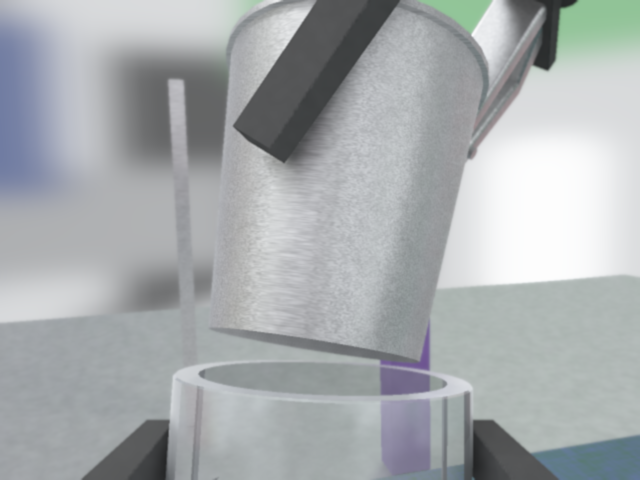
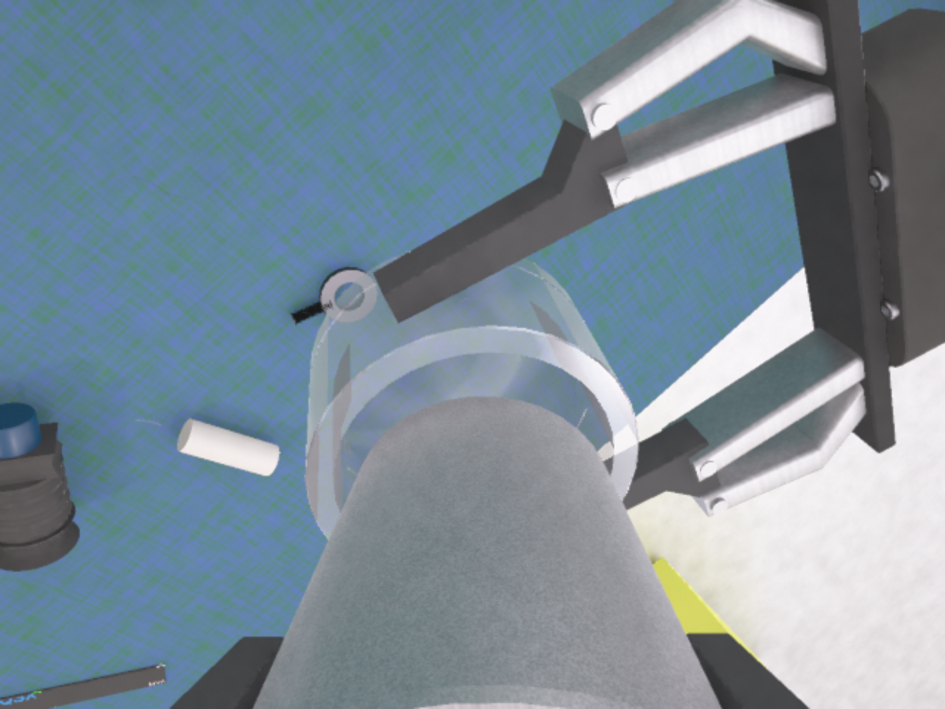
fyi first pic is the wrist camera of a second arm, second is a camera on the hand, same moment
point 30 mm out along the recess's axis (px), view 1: (327, 251)
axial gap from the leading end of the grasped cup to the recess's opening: 6.7 mm
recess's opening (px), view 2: (477, 474)
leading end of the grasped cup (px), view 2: (483, 506)

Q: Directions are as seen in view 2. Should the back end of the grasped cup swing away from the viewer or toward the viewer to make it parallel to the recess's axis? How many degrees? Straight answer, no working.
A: 5° away
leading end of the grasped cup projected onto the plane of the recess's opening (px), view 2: (477, 484)
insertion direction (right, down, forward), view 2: [-0.15, -0.51, 0.85]

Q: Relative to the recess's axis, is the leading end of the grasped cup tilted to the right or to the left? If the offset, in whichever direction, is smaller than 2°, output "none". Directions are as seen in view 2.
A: right

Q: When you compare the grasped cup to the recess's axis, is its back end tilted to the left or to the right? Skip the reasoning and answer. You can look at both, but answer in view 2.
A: left
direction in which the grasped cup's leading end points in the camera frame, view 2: [0.00, -0.46, 0.89]

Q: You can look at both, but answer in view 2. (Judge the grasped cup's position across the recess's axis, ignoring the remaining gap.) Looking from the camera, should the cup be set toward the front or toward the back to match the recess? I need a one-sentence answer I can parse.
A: It should be set toward the front.

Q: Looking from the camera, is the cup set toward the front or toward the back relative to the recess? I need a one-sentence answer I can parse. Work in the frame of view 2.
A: It is set toward the back.
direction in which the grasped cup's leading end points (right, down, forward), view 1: [-0.15, 0.96, -0.25]
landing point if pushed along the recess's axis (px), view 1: (312, 374)
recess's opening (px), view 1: (322, 375)
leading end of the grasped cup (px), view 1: (313, 346)
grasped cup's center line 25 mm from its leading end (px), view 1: (328, 247)
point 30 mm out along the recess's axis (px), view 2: (504, 585)
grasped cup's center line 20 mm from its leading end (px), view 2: (483, 577)

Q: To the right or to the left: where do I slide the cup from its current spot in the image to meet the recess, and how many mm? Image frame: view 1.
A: To the right, 2.5 mm

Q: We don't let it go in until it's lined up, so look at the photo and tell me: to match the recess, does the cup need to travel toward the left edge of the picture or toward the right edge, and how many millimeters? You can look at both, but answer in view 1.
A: Toward the right edge, 2.5 mm
